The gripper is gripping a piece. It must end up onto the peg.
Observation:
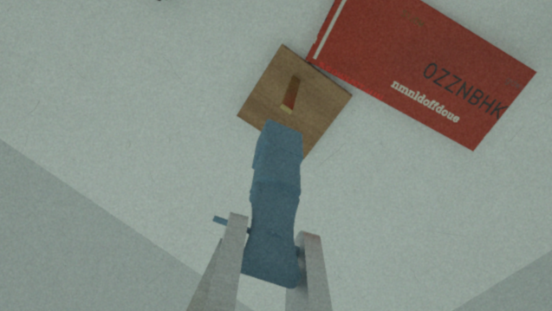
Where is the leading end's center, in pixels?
[279, 138]
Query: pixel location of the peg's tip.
[286, 109]
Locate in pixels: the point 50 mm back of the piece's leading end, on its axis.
[273, 218]
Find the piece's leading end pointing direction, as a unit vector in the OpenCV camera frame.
[-0.03, -0.52, 0.86]
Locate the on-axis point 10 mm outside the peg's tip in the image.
[283, 116]
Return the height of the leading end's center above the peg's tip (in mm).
29.3 mm
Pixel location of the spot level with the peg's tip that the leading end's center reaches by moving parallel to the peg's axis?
[286, 113]
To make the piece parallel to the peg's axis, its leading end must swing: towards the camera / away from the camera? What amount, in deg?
Away, 1 degree
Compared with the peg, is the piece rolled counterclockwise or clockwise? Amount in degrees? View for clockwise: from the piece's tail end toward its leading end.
Counterclockwise, 9 degrees
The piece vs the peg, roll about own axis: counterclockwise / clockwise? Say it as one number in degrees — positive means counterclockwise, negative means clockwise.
9
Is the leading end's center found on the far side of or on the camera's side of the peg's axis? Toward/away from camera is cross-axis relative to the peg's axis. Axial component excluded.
Far side
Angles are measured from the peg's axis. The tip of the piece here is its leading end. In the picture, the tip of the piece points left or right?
left
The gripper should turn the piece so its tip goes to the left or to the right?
So the tip goes to the right.
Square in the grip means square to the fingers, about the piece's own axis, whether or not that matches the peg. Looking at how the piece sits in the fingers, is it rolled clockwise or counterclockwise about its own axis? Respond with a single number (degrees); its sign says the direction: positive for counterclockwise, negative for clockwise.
-6
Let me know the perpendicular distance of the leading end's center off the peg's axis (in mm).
1.9 mm
